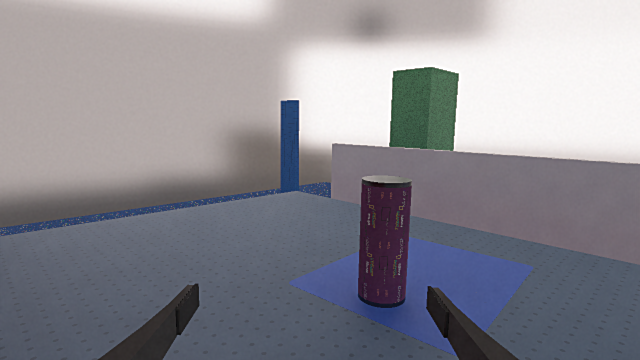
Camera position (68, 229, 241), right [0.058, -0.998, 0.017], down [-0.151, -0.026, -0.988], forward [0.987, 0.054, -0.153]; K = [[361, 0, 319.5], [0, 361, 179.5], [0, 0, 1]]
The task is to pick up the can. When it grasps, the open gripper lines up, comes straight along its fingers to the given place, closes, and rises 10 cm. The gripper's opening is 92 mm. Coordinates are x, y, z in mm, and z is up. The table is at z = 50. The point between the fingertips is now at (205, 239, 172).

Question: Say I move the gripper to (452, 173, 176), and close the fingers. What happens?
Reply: It's held firmly, and lifts cleanly.
